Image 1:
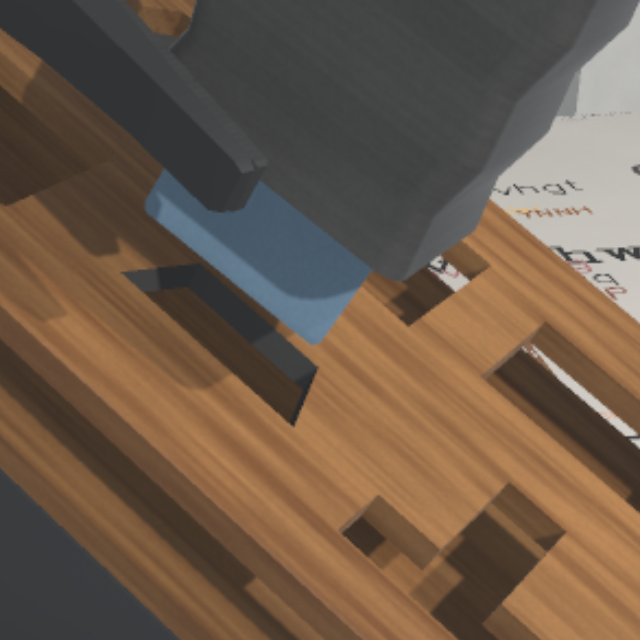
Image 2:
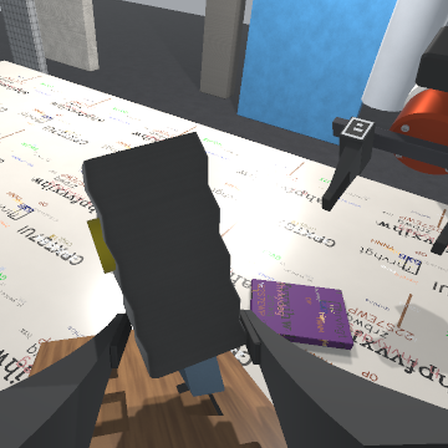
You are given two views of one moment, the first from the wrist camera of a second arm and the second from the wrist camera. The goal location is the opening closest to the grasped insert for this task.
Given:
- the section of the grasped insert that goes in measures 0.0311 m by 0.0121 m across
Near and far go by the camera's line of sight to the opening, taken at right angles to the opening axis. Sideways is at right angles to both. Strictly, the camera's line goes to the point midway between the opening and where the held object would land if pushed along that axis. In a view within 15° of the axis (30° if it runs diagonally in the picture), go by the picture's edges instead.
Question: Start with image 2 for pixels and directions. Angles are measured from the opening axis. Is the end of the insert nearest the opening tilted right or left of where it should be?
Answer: right
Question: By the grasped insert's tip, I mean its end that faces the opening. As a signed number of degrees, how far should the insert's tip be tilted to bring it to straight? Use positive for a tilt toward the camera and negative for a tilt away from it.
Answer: +3°
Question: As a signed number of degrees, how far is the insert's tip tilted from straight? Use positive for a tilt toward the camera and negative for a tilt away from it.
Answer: -3°
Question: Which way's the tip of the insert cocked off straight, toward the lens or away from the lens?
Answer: Away
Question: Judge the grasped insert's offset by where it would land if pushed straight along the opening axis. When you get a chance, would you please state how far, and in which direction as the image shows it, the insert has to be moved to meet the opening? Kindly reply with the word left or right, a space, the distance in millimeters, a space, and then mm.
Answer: left 1.3 mm
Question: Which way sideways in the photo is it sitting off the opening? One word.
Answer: right
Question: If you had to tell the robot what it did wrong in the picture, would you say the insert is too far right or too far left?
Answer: I'd say it's too far right.
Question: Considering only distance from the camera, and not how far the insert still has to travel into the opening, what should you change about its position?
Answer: Move it farther from the camera
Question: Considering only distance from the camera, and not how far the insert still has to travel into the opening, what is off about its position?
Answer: It is too close to the camera
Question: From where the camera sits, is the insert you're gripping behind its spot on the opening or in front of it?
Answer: In front
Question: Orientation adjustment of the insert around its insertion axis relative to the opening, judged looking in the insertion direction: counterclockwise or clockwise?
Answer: clockwise
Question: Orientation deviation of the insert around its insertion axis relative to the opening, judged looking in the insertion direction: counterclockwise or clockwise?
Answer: counterclockwise
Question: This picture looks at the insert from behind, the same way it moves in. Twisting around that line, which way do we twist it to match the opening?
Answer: Clockwise.
